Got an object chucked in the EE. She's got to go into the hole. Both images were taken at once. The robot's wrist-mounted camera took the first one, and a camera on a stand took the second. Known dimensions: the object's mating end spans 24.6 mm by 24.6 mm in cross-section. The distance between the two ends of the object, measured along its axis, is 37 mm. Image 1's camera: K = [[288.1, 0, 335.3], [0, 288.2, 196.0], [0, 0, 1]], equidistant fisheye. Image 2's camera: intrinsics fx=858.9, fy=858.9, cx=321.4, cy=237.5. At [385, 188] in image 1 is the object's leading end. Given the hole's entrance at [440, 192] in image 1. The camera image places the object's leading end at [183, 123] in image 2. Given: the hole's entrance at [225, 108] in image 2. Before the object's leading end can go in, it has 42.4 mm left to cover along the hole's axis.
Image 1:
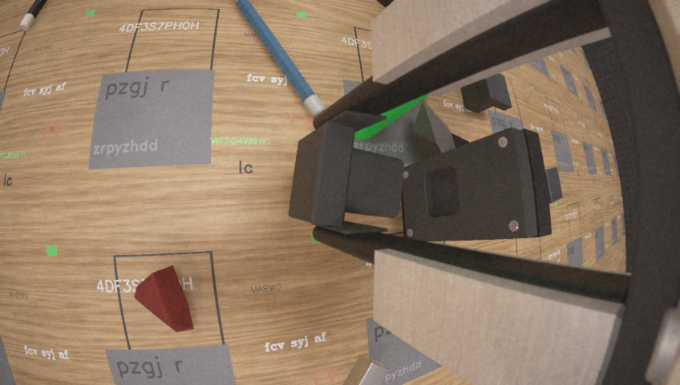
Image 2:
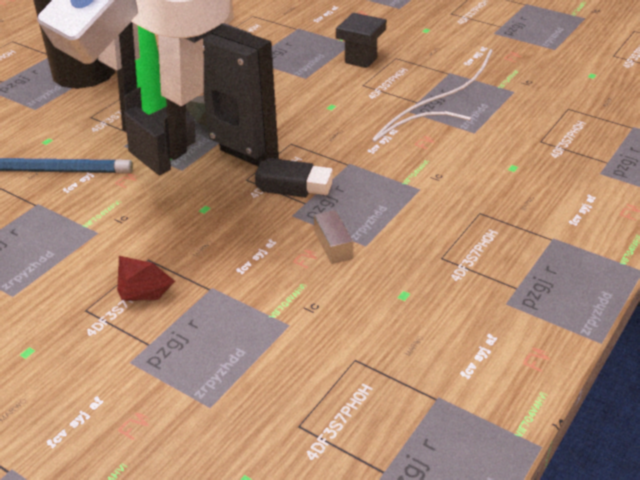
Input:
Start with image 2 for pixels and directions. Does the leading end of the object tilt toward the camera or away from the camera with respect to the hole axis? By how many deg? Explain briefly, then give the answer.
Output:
If it were straight, the object would be seen about 55° from end-on
It's seen about 61° from end-on
Its rear end leans 61 - 55 = 6° away from the camera, so its leading end points toward the camera
So: 6° toward

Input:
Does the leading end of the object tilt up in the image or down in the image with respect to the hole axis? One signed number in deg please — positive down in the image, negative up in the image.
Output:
5

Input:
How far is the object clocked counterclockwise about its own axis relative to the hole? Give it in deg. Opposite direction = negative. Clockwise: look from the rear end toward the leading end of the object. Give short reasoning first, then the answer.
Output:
Across its leading end, its midline runs from [183, 108] to [184, 136]
Matched to the hole, that would run from [181, 107] to [185, 137]
So it's rolled about 8° clockwise
So: -8

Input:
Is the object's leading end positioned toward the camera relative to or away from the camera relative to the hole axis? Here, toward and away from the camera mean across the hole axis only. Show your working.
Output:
Image 2: leading end at [183, 123], hole at [225, 108]
Image 1: leading end at [385, 188], hole at [440, 192]
Let g be the gap along the axis, d the offset away from image 2's camera, and s the offset downward in image 2
s ≈ -7.5 mm
In image 2 it looks 29.7 mm out along the axis: 0.79 g + 0.61 d = 29.7
In image 1 it looks -1.5 mm across the axis (down is positive): -0.66 d + 0.76 s = -1.5
Solving: g = 42.5 mm, d = -6.4 mm
So: toward
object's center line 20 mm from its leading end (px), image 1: [343, 181]
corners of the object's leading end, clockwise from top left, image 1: [374, 163], [405, 157], [398, 219], [368, 215]
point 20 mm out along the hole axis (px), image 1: [412, 192]
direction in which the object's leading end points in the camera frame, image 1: [0.91, 0.14, 0.38]
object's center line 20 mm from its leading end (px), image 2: [160, 134]
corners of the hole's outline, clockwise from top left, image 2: [210, 88], [236, 98], [239, 128], [214, 118]
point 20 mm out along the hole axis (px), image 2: [207, 120]
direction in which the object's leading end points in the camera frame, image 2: [0.70, -0.47, 0.54]
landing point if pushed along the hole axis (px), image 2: [224, 97]
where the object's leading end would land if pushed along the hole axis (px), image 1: [453, 190]
